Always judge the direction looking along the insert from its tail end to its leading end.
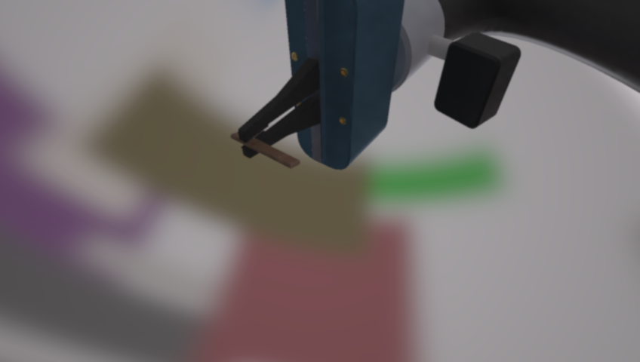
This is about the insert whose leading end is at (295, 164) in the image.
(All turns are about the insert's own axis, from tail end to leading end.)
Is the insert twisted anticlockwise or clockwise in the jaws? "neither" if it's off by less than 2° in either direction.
Anticlockwise
